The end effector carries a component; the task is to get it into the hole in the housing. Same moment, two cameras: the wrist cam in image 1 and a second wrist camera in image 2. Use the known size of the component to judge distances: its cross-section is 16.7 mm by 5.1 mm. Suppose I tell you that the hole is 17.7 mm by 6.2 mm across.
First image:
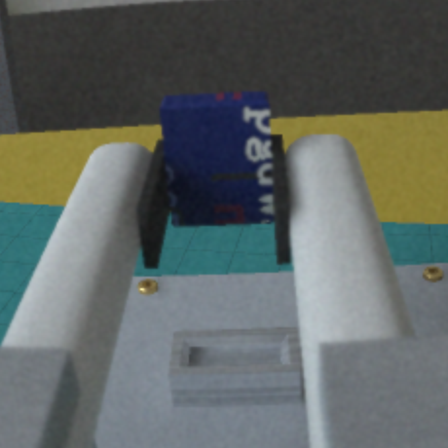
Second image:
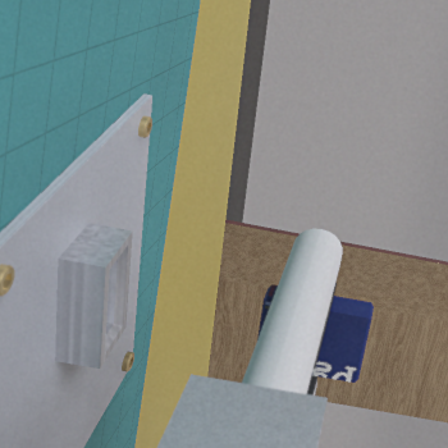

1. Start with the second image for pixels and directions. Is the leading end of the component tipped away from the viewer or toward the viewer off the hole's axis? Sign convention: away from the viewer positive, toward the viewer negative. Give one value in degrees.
0

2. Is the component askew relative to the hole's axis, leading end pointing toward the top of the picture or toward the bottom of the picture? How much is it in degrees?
0°

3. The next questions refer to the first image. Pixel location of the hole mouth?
(234, 350)

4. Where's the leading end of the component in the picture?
(223, 219)

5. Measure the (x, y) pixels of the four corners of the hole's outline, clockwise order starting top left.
(189, 341), (281, 338), (282, 359), (187, 362)

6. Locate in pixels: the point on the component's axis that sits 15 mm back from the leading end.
(217, 136)

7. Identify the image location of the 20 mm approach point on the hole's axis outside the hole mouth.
(227, 263)

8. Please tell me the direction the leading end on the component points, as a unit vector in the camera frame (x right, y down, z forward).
[0.04, 0.91, 0.42]

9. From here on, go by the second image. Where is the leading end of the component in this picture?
(261, 324)

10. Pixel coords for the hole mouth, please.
(116, 299)

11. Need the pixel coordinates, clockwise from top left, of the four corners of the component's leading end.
(267, 288), (258, 348), (254, 361), (263, 299)

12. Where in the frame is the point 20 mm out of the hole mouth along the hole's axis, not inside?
(216, 317)

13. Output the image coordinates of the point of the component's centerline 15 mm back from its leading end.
(334, 337)

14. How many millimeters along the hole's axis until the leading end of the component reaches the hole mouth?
29.0 mm

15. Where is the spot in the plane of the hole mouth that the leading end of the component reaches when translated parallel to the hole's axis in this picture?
(116, 298)

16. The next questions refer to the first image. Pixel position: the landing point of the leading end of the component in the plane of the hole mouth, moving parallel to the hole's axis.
(233, 350)
